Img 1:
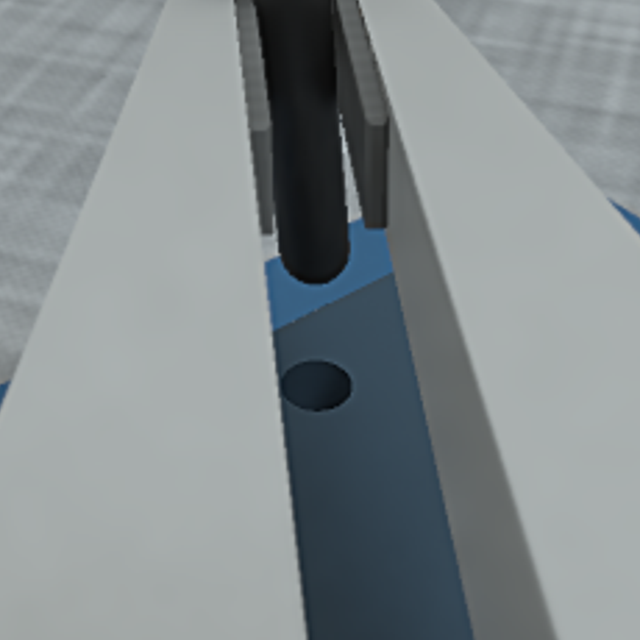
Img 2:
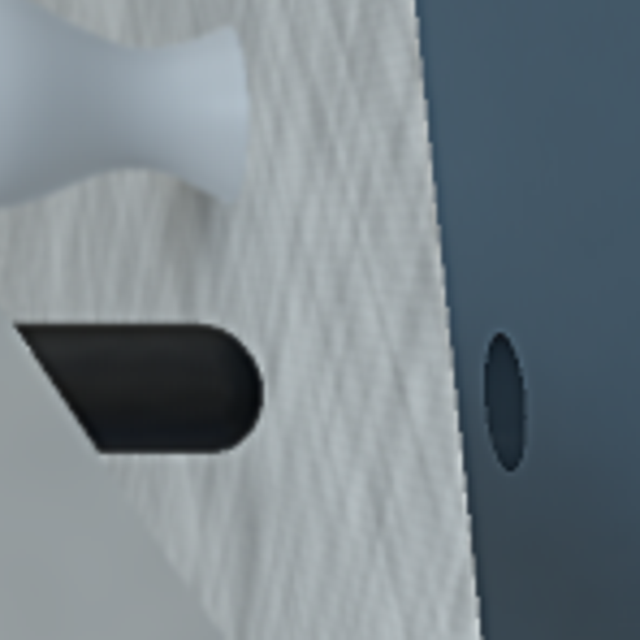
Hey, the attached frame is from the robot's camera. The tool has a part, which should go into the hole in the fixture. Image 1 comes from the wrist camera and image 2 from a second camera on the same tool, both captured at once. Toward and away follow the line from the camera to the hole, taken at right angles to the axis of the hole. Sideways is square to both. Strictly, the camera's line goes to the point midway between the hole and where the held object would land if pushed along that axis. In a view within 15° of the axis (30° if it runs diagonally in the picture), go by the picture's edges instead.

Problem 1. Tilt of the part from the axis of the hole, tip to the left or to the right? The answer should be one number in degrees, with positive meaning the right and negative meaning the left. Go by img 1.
4
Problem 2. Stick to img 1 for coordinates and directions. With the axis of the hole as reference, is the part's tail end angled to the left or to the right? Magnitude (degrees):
Left, 4°
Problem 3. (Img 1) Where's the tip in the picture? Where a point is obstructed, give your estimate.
[317, 276]
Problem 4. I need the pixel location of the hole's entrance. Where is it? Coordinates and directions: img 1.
[316, 385]
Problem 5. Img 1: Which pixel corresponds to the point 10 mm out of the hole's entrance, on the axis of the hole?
[315, 298]
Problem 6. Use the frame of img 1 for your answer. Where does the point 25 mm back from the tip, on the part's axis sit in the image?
[294, 29]
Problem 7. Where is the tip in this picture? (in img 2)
[261, 388]
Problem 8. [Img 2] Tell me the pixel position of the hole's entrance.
[504, 401]
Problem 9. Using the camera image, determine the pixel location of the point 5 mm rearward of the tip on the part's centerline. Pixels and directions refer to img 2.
[166, 388]
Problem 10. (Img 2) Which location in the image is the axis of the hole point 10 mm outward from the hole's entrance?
[314, 388]
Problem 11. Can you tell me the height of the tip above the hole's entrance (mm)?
13 mm
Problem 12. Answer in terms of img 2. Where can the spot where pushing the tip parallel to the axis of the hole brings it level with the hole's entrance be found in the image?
[508, 405]
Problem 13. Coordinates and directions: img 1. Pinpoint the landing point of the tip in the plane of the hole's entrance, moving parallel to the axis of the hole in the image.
[318, 390]
